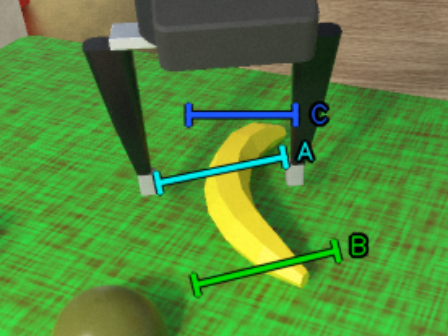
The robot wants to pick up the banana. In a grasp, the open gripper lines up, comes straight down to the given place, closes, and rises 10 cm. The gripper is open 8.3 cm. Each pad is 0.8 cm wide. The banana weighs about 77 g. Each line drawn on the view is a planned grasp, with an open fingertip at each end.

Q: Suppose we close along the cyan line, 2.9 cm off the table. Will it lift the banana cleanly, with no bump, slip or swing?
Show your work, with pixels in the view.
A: Open fingertips: (158, 183) and (284, 157)
Way in: clear.
Between the pads: nothing. They close 0.4 cm short of it.
Answer: No
